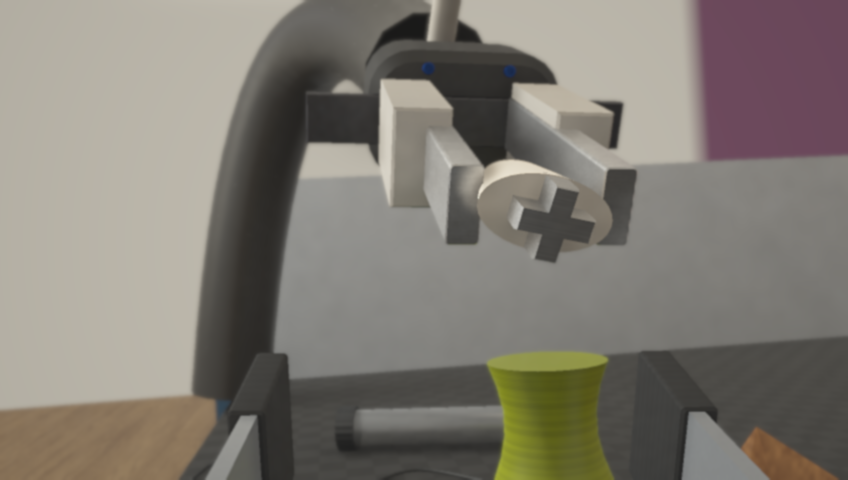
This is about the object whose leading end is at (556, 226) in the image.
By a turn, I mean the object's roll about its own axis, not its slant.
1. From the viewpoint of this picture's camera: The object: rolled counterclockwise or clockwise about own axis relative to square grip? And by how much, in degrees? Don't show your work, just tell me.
Clockwise, 11°
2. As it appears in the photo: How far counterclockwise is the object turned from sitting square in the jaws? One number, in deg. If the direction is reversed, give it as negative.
-11
